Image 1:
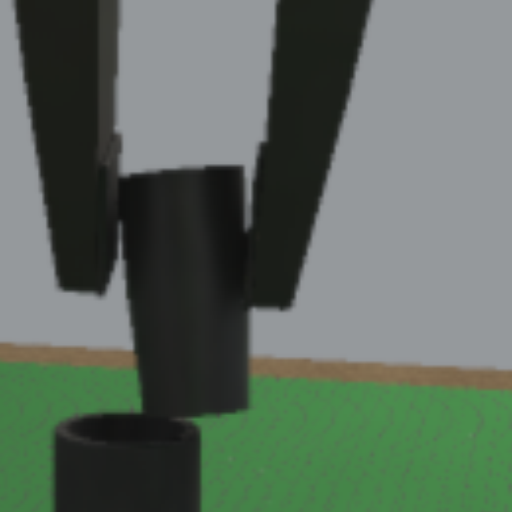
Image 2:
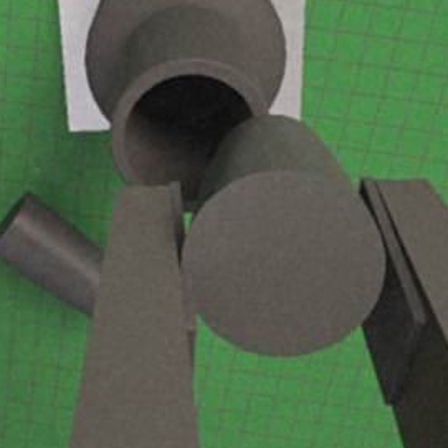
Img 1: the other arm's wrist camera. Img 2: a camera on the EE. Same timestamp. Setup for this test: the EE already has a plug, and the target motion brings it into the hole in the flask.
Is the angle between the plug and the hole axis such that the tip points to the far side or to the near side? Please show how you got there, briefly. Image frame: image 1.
If it were straight, the plug would be seen about 77° from end-on
It's seen about 84° from end-on
Its tail end leans 84 - 77 = 7° to the far side, so its tip points to the near side
=> near side

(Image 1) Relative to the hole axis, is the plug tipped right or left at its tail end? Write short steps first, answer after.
Tip at (196, 411)
30 mm back along its center line: (183, 237)
If it were straight, that would be at (197, 237)
The difference has a component of 13.8 px left
At about 5.98 px/mm, that's 13.8 / 5.98 = 2.3 mm
Its tail end leans asin(2.3 / 30) = 4° that way, so its tip points right
=> left

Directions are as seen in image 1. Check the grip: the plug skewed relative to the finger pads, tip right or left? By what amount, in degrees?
right, 9°

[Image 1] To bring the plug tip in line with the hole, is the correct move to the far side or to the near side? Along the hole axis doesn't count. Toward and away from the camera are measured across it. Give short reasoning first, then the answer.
Image 1: tip at (196, 411), hole at (126, 427)
Image 2: tip at (271, 171), hole at (190, 139)
Let g be the gap along the axis, d the offset away from image 1's camera, and s the offset to the right in image 1
s ≈ 12.0 mm
In image 1 it looks 2.9 mm out along the axis: 0.97 g + 0.24 d - 0.01 s = 2.9
In image 2 it looks 6.0 mm out along the axis: 0.34 g - 0.94 d - 0.01 s = 6.0
Solving: g = 4.3 mm, d = -4.9 mm
=> far side

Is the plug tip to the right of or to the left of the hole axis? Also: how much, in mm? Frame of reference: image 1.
right, 12.0 mm

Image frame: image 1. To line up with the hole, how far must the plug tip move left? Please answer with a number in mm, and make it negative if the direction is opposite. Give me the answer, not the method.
+12.0
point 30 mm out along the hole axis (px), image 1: (126, 259)
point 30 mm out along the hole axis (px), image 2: (196, 220)
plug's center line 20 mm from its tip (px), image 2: (275, 210)
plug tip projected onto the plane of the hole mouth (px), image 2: (268, 161)
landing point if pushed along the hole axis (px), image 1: (195, 435)

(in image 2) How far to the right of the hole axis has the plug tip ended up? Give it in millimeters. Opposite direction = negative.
+11.4

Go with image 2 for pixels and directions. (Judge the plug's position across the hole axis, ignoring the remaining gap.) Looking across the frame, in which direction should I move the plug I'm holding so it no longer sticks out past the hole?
To the left.
